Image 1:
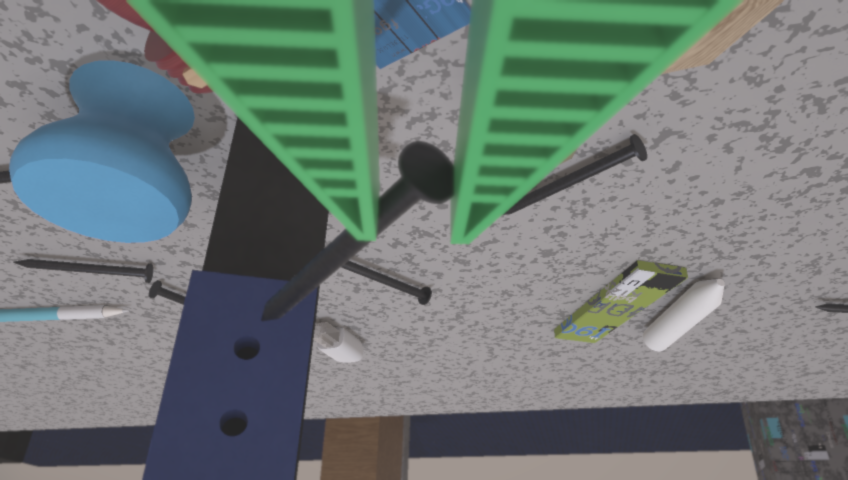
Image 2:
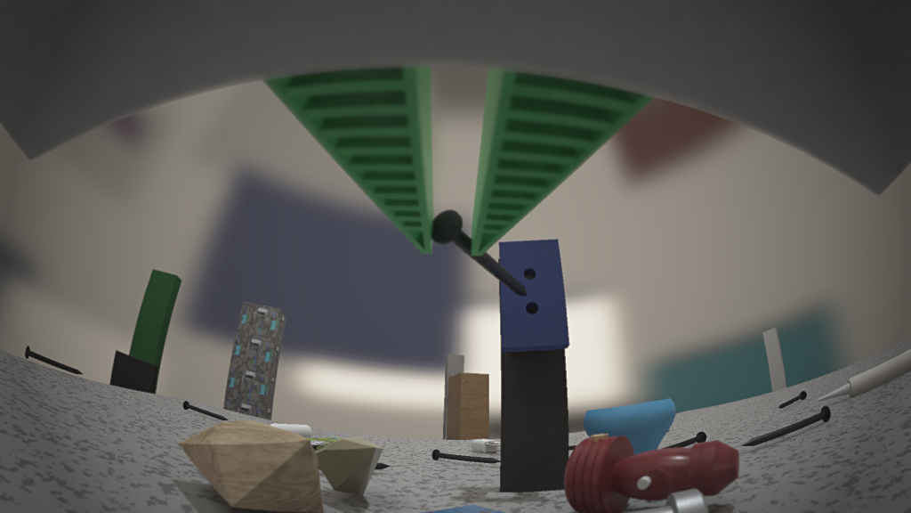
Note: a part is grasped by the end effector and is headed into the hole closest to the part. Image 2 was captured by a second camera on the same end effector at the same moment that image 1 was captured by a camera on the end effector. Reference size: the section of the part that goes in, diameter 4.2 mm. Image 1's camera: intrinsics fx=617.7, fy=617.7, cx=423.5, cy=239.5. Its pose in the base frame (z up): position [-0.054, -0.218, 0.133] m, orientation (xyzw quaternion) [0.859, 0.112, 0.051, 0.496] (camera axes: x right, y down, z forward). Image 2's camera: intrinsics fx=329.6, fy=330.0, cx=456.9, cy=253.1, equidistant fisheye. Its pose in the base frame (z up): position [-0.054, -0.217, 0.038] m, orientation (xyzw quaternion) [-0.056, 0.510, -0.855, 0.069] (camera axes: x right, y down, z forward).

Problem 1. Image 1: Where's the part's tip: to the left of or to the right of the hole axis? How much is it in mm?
Right, 3.4 mm
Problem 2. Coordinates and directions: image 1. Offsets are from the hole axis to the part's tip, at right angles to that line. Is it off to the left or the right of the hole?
right
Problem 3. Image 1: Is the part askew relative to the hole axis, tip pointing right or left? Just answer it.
Left
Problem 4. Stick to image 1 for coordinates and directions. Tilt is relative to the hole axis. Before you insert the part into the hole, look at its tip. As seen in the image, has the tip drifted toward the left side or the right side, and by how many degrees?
The left side, 21 degrees
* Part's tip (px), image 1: (262, 320)
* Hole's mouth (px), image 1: (246, 347)
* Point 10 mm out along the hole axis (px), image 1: (246, 331)
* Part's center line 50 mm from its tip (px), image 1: (392, 204)
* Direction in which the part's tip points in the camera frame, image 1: [-0.57, 0.43, 0.70]
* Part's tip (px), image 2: (526, 295)
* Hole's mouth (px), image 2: (532, 308)
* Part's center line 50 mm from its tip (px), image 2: (464, 242)
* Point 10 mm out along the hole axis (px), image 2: (533, 300)
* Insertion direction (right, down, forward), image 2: [0.16, 0.47, 0.87]
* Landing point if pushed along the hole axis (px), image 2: (524, 308)
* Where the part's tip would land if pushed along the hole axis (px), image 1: (262, 348)
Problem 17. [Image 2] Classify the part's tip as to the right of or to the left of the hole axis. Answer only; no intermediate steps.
Left
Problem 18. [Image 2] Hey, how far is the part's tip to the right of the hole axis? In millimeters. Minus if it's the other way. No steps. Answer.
-3.3
